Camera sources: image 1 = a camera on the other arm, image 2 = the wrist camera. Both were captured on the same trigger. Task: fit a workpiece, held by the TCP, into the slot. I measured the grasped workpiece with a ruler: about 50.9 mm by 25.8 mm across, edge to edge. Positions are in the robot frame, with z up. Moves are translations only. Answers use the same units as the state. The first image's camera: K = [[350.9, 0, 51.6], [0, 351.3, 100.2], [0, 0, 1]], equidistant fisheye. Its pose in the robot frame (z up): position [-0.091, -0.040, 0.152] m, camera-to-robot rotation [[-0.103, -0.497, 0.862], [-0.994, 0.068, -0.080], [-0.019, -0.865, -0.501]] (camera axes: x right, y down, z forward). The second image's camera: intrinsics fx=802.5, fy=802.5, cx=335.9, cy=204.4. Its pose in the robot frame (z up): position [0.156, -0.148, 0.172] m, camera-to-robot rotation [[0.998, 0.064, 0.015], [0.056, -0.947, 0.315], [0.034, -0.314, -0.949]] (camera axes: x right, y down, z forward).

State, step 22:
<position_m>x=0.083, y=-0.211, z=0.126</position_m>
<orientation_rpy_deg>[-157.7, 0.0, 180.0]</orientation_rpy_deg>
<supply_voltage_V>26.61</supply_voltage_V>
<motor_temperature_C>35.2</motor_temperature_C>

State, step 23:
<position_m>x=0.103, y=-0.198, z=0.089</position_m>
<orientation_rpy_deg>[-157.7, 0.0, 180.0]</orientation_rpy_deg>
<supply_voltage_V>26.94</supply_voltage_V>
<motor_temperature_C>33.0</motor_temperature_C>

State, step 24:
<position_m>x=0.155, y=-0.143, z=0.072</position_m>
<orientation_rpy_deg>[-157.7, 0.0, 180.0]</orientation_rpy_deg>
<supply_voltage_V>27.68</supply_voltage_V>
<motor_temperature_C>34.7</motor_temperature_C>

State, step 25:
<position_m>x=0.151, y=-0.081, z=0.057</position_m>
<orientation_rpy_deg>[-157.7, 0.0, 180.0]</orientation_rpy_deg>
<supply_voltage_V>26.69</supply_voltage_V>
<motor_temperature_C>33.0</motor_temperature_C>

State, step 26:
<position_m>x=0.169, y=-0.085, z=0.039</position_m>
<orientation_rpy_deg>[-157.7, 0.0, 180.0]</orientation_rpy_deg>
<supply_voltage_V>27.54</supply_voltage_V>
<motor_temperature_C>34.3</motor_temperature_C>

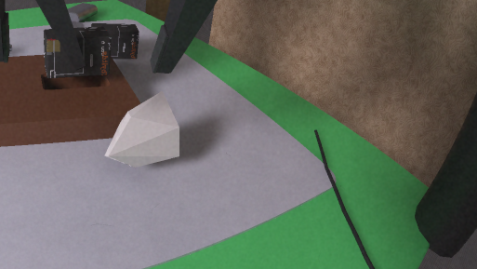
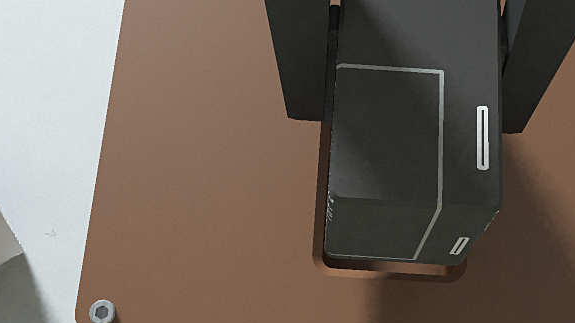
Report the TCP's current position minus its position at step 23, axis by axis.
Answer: x=0.066, y=0.113, z=-0.050
